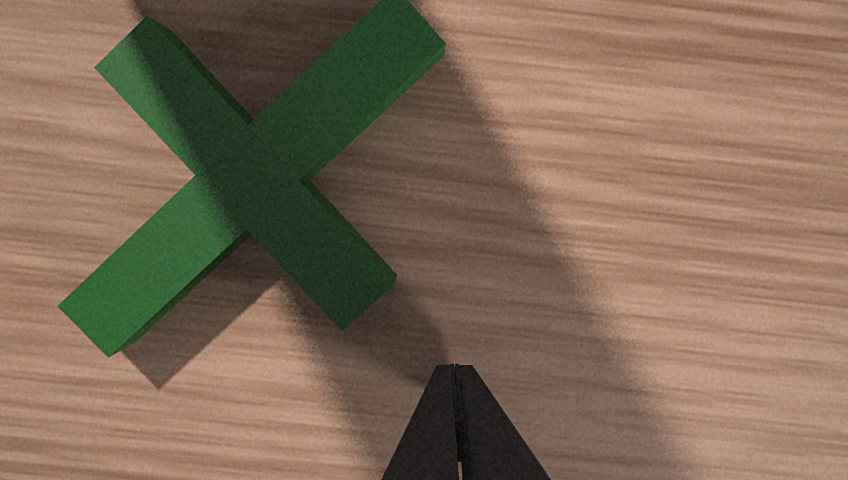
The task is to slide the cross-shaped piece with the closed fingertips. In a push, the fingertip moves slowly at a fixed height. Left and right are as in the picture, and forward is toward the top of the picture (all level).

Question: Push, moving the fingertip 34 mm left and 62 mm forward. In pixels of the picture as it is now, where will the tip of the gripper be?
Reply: (339, 177)

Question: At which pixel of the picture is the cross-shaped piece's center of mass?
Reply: (255, 177)

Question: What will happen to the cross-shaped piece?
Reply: It slides, and turns counterclockwise by about 20° (seen from above).
